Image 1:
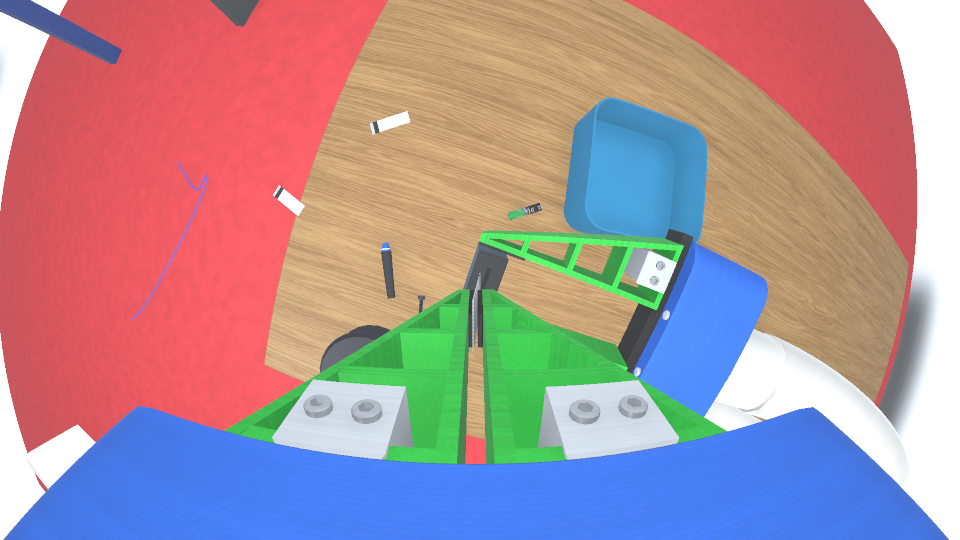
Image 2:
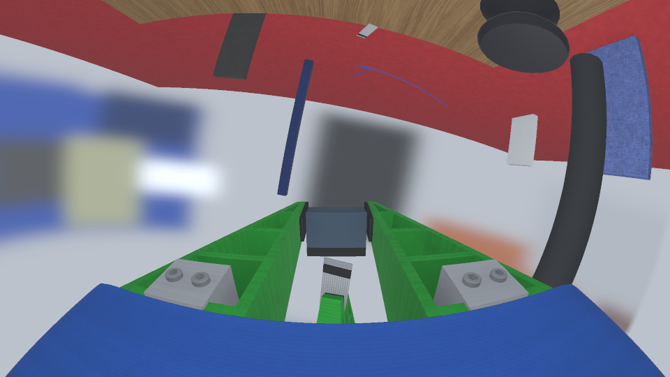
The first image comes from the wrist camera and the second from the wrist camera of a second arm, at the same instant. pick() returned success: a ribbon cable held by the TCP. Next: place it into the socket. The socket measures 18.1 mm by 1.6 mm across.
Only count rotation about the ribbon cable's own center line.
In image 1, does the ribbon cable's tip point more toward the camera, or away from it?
away
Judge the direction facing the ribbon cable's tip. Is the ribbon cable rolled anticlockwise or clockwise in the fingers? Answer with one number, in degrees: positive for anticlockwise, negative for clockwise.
0
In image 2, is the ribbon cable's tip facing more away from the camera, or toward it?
toward
